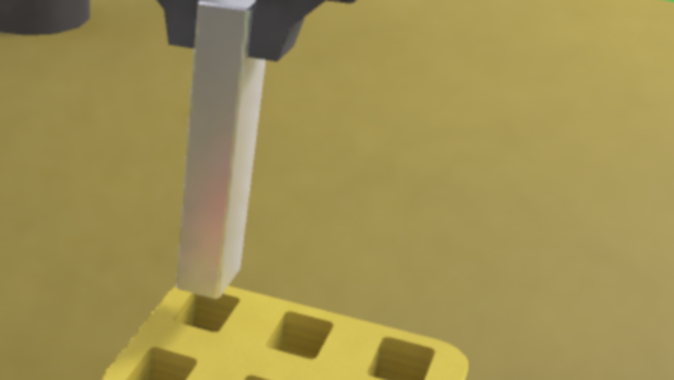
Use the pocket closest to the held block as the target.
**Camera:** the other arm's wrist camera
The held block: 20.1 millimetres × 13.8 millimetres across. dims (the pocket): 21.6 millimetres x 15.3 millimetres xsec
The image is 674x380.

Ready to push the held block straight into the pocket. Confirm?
Yes. It's lined up and straight, so guide it straight in.
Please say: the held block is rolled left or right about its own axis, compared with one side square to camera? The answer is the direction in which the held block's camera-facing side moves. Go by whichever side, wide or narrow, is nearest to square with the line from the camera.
Left
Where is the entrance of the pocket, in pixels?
(206, 309)
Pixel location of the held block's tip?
(208, 278)
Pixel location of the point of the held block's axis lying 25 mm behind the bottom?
(215, 206)
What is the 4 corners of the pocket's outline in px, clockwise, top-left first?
(196, 286), (242, 298), (217, 333), (170, 320)
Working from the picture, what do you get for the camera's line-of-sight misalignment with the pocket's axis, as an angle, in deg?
56
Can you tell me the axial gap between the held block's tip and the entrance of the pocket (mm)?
11.4
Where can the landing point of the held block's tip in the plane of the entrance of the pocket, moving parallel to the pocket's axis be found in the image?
(205, 309)
